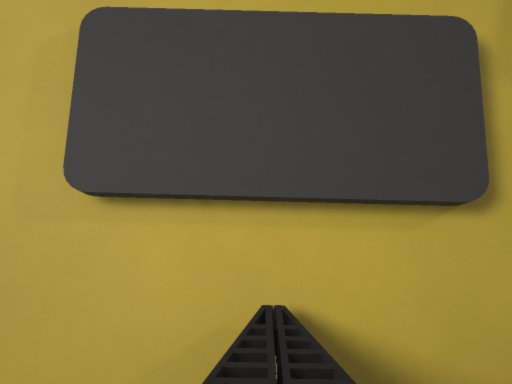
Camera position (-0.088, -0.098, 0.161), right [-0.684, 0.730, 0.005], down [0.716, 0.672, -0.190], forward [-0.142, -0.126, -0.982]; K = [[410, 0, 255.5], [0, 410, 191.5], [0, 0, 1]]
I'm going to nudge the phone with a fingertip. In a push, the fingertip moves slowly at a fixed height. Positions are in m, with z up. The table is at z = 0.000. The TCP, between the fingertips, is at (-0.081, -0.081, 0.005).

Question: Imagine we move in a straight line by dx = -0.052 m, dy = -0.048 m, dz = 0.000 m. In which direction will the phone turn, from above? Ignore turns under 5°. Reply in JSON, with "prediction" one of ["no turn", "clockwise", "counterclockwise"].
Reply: {"prediction": "no turn"}

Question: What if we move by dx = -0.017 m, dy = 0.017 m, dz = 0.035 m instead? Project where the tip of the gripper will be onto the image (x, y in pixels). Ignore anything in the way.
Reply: (361, 328)
